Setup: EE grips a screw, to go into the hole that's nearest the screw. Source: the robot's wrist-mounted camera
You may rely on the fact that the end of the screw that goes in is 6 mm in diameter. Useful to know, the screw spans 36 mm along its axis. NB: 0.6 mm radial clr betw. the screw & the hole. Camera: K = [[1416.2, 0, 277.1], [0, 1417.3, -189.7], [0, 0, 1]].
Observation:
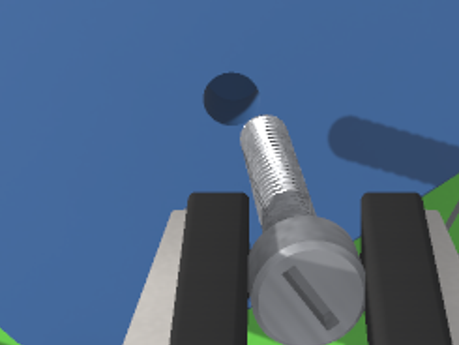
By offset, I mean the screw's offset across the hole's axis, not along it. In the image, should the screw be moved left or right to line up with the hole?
Left
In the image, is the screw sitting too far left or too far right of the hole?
Right
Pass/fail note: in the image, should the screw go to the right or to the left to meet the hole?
To the left
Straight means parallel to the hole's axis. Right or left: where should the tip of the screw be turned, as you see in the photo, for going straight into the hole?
right
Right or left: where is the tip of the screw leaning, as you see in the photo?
left
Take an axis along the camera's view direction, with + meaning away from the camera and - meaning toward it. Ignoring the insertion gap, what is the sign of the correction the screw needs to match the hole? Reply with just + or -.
-
